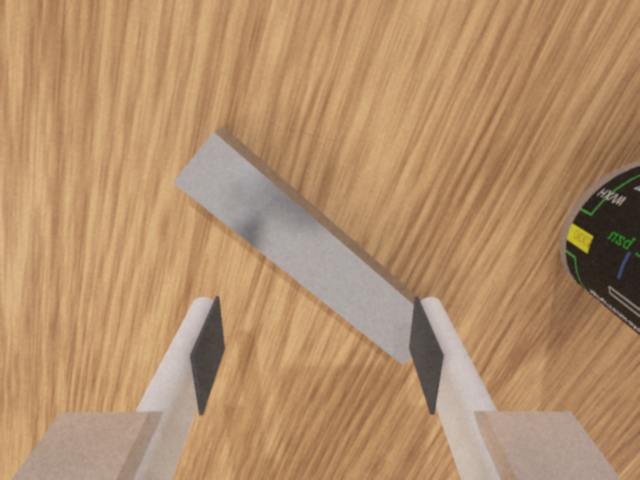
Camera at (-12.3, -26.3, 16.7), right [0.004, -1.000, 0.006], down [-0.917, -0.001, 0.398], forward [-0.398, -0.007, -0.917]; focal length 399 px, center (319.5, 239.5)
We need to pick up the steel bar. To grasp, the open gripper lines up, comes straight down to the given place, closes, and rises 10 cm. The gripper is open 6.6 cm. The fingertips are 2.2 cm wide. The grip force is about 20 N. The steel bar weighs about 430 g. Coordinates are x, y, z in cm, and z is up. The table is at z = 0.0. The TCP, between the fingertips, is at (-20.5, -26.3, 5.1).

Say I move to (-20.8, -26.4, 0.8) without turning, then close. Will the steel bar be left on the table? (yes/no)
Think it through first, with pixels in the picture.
Open fingertips: (246, 270) and (393, 270)
Their height above the table: 0.8 cm
Way in: a finger hits the steel bar at (395, 289).
Answer: yes

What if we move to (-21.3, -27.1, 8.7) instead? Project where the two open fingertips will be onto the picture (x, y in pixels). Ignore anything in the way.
(224, 424) and (465, 424)

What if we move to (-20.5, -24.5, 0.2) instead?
(207, 260) and (350, 260)

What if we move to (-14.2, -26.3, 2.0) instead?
(224, 123) and (409, 123)

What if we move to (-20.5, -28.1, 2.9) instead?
(281, 290) and (445, 290)

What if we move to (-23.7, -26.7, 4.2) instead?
(245, 375) and (409, 374)

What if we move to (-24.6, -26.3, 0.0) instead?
(251, 330) and (382, 330)

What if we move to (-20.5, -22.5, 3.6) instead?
(131, 299) and (303, 299)
